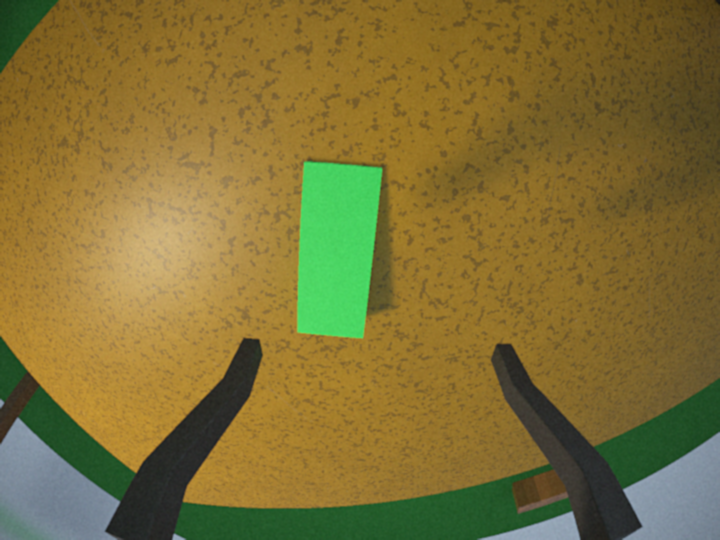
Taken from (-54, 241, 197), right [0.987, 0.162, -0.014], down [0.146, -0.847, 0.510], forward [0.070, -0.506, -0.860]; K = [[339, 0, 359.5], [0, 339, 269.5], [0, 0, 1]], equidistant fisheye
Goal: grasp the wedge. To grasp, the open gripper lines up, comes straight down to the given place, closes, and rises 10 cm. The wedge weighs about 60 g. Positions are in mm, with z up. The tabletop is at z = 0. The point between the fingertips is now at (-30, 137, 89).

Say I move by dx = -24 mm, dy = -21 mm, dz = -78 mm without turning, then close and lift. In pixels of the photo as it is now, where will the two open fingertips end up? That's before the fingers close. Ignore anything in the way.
(255, 284) and (413, 289)

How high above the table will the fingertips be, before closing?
11 mm

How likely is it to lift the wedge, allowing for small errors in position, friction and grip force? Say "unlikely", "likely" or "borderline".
likely

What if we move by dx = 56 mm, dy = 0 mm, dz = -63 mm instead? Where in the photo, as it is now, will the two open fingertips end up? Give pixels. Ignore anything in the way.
(379, 288) and (537, 291)

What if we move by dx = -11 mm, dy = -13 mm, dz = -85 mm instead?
(276, 272) and (434, 276)

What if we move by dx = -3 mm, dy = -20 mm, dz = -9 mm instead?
(260, 361) and (467, 366)

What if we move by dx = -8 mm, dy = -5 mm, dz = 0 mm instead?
(245, 352) and (473, 359)

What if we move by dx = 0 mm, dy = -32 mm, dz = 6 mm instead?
(260, 399) and (471, 404)

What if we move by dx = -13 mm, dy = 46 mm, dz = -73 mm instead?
(273, 195) and (460, 201)

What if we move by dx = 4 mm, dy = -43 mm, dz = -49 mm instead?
(286, 343) and (451, 347)

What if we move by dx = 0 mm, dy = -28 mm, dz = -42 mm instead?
(278, 332) and (456, 337)
